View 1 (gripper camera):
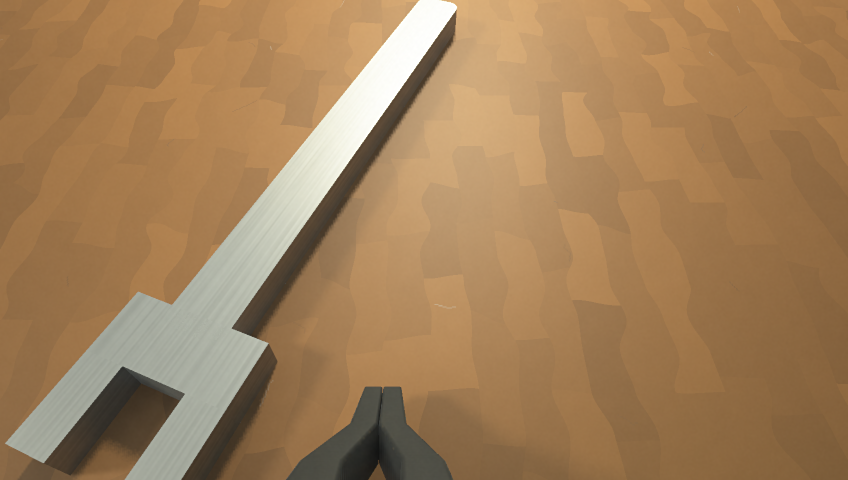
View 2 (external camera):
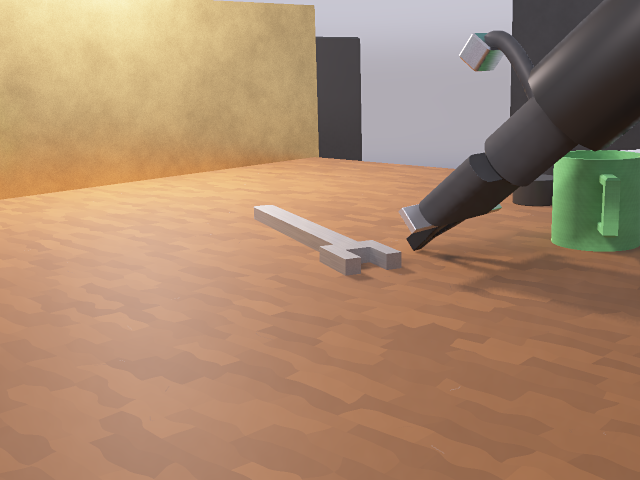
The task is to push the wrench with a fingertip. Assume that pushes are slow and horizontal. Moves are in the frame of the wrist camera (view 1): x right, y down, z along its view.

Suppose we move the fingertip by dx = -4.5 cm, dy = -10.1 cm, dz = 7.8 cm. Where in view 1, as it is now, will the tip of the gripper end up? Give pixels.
(298, 131)

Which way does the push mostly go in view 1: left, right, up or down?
up

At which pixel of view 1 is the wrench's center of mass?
(314, 182)

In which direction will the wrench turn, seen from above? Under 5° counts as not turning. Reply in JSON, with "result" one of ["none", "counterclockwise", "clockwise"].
{"result": "none"}
